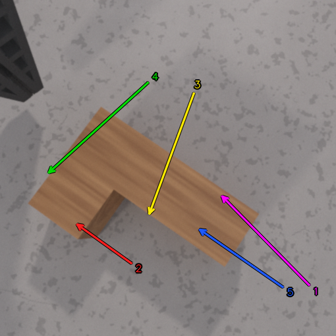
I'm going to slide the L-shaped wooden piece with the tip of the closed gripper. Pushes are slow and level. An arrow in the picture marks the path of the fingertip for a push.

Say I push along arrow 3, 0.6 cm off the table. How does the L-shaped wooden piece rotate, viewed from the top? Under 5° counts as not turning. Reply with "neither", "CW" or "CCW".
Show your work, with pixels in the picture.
The push goes from (193, 93) to (149, 213).
In the picture, it goes mostly down.
The center of mass is at (144, 190).
The push's line passes right of the center of mass.
Pushing down, right of the center of mass, turns it clockwise.
Answer: CW
